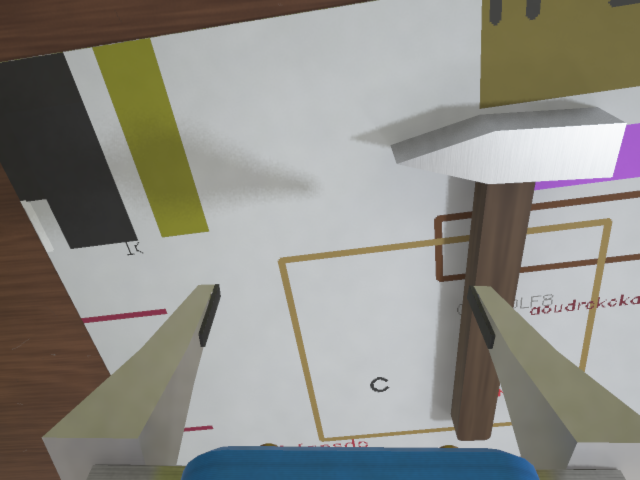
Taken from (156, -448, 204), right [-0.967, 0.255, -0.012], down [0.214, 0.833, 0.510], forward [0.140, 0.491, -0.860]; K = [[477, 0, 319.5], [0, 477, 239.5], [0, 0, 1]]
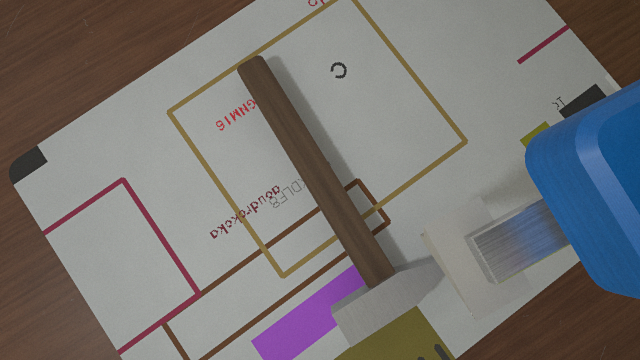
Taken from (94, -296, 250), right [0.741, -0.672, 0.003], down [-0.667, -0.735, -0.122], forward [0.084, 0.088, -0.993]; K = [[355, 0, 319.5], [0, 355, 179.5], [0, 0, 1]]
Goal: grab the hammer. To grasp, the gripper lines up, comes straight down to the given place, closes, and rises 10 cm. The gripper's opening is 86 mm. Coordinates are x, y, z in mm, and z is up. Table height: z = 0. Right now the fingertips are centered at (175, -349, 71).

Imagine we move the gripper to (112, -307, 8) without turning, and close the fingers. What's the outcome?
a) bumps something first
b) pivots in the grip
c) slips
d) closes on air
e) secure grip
e

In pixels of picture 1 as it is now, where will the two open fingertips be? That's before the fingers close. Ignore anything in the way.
(398, 253) and (575, 254)

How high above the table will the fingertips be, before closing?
8 mm
